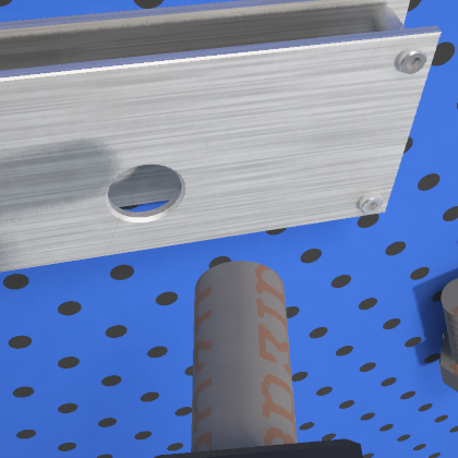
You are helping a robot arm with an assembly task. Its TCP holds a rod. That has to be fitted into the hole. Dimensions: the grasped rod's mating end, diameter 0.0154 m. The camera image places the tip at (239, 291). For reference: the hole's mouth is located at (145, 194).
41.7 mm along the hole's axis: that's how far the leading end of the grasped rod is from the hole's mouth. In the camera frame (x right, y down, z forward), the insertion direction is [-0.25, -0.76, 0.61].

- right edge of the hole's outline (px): (181, 184)
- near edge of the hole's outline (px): (137, 168)
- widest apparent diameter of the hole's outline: 75 px
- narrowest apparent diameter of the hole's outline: 52 px
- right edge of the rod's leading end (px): (283, 286)
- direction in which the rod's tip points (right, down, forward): [-0.02, -0.73, 0.69]
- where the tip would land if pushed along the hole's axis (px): (187, 132)
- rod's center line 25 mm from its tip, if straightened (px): (281, 420)
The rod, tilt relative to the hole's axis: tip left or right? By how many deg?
right, 13°
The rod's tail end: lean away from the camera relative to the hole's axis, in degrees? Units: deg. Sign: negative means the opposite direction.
-6
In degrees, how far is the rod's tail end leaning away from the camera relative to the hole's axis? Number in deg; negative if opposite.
-6
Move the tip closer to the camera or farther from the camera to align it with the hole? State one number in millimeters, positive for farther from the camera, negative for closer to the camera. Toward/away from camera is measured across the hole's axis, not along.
14.4
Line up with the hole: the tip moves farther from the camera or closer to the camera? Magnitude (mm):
farther, 14.4 mm
